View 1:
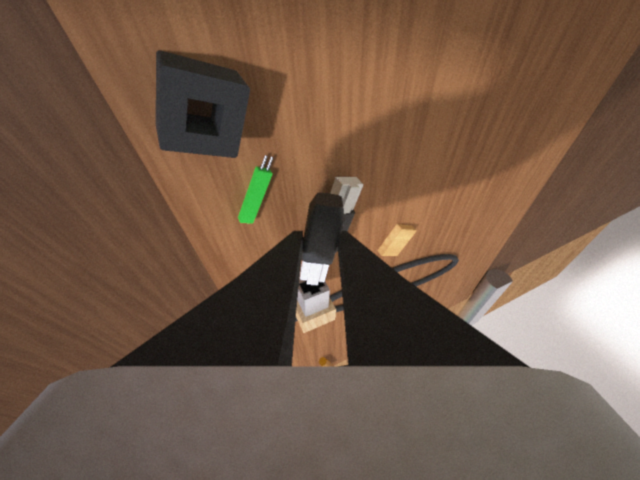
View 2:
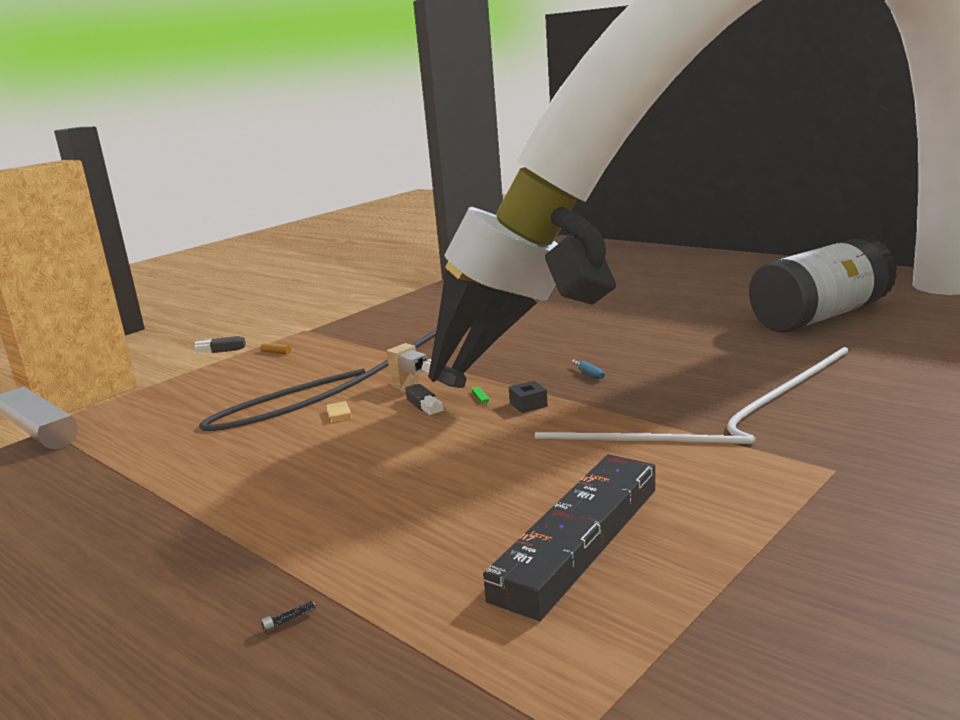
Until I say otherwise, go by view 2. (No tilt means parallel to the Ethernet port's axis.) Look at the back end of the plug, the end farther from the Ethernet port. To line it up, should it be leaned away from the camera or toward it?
Away

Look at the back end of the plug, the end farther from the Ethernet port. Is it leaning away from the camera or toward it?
Toward it

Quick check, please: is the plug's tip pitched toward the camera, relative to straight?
No

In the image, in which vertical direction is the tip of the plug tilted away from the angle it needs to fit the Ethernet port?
Up

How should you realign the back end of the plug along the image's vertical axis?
Tilt it up

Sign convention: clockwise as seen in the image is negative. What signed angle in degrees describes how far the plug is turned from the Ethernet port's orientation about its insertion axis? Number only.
-25

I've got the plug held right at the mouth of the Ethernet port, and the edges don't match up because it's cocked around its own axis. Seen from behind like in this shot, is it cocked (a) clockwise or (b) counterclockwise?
a
